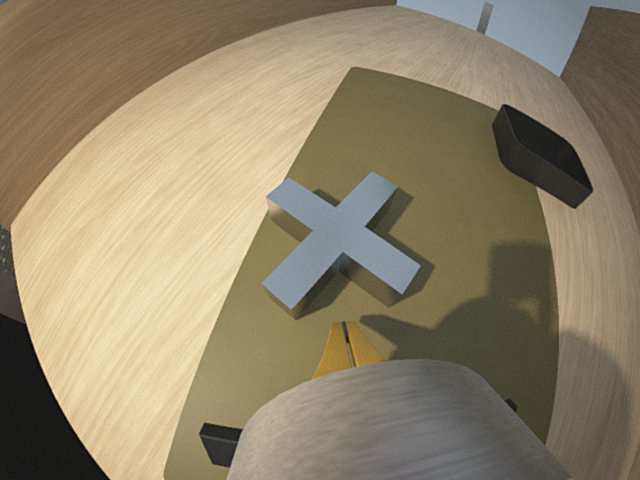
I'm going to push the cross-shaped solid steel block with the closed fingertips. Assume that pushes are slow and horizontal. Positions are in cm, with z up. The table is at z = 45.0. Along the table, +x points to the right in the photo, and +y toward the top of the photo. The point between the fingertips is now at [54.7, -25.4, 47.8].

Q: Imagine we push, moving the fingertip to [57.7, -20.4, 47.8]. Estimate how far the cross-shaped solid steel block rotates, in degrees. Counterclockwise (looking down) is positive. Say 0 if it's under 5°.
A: 21
